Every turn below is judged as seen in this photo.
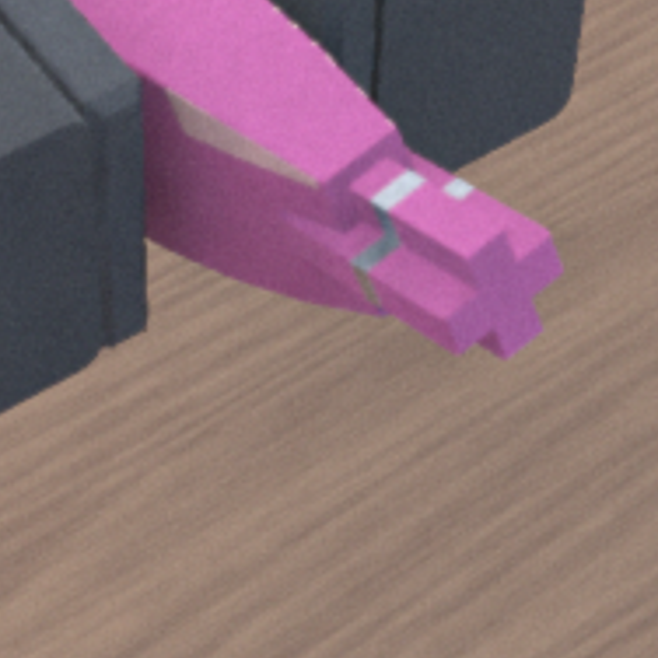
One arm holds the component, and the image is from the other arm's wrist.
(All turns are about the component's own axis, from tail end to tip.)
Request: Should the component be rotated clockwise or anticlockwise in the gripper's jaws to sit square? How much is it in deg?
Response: 10 deg clockwise
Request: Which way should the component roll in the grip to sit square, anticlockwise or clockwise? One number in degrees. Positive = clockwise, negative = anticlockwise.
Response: 10
